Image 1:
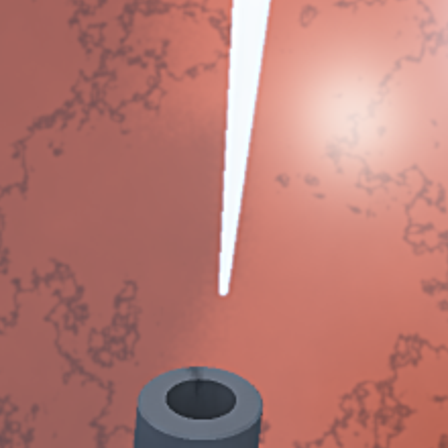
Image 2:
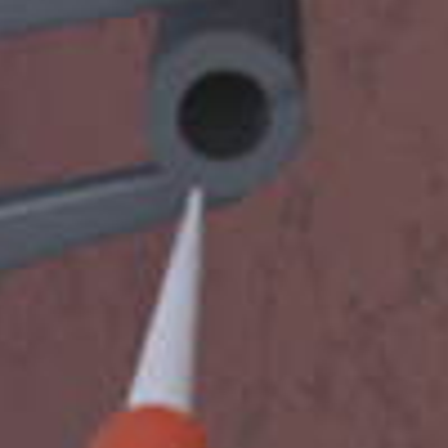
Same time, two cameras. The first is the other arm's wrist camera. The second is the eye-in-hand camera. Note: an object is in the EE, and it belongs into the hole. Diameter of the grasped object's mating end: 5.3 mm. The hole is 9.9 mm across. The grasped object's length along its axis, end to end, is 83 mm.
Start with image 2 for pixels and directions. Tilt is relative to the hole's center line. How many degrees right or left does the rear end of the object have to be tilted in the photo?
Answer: 2° right.
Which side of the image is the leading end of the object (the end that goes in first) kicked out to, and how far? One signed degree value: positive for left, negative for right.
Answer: -2°
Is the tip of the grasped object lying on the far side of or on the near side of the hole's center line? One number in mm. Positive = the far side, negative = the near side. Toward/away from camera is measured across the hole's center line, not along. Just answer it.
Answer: 1.9
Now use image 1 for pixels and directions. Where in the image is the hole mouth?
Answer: [201, 398]
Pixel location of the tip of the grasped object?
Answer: [223, 292]
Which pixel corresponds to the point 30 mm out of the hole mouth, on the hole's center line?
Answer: [222, 192]
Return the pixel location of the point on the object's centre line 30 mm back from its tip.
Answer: [244, 78]
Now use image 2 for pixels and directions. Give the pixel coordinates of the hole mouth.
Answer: [224, 114]
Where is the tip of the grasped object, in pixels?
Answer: [197, 194]
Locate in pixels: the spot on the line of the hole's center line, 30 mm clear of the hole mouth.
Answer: [217, 232]
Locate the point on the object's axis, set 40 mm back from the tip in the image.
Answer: [161, 400]
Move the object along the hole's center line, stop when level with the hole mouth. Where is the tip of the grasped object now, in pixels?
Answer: [203, 131]
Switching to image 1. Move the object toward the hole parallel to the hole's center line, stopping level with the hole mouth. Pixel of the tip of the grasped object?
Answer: [211, 409]
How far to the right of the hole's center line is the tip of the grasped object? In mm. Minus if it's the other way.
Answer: 1.5
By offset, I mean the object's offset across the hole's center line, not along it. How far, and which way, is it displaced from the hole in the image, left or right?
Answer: 1.5 mm right
